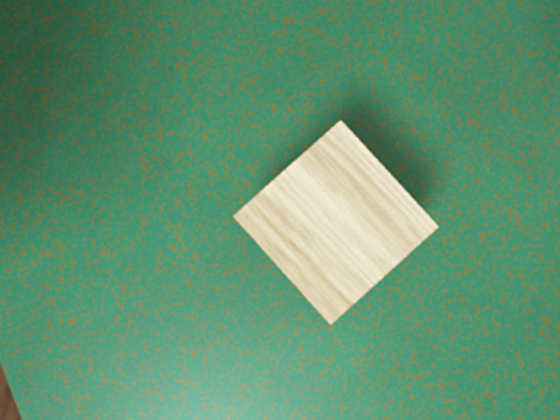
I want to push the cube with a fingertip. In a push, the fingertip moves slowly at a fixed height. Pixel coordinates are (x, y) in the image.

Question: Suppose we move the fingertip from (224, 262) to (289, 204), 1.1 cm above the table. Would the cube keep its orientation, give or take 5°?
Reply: No.
